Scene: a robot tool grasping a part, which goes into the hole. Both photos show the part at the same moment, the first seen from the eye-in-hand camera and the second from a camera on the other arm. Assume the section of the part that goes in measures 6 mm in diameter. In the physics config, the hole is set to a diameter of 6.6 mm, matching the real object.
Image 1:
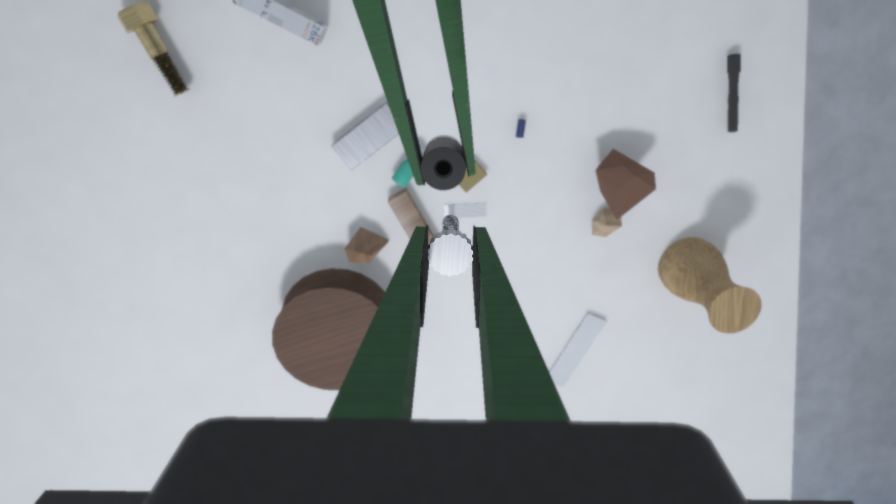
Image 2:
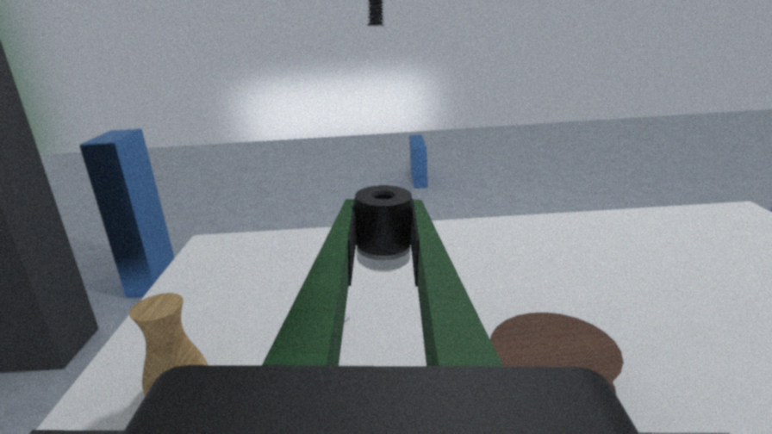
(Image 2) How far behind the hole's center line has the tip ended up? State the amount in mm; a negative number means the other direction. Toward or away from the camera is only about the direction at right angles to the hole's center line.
5.1
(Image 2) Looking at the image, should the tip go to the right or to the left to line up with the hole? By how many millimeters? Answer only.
2.5 mm right
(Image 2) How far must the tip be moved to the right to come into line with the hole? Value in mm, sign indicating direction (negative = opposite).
2.5
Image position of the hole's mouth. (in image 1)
(443, 168)
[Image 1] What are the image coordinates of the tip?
(450, 221)
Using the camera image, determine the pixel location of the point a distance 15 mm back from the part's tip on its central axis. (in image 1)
(450, 237)
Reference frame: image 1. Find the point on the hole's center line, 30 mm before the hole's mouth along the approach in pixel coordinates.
(442, 189)
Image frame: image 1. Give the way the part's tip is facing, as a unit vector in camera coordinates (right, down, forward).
[0.01, -0.40, 0.92]
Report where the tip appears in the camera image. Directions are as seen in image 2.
(375, 26)
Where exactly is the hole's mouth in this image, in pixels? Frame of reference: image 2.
(383, 194)
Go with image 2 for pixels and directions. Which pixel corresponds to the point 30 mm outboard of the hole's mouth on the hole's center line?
(383, 109)
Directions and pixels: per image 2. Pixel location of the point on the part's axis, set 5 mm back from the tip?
(375, 9)
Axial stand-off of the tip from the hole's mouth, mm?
55.0 mm
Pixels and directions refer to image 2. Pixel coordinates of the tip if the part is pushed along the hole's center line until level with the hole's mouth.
(376, 189)
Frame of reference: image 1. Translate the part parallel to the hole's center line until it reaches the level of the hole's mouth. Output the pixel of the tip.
(451, 178)
